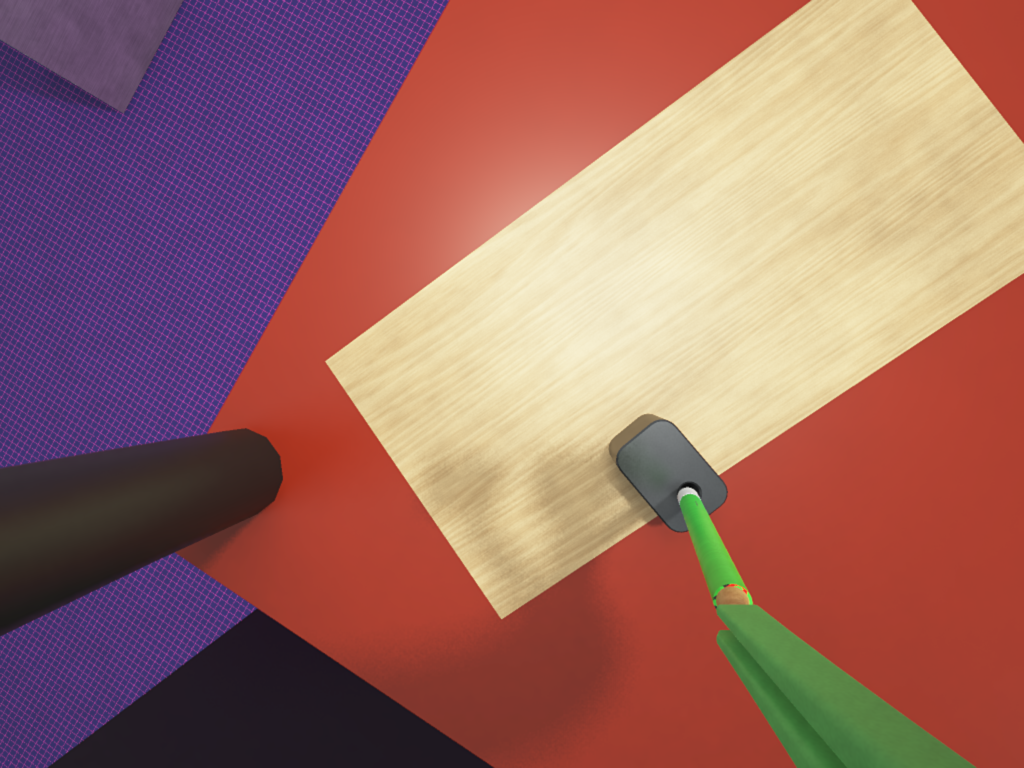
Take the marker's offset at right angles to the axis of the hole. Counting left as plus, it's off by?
3 mm
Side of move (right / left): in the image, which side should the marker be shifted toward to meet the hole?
Right
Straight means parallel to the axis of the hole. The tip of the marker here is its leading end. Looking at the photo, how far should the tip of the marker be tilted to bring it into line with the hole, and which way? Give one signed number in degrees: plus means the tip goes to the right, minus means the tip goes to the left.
-9°
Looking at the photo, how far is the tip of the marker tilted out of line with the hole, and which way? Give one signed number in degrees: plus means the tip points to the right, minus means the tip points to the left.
9°
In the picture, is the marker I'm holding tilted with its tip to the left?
No
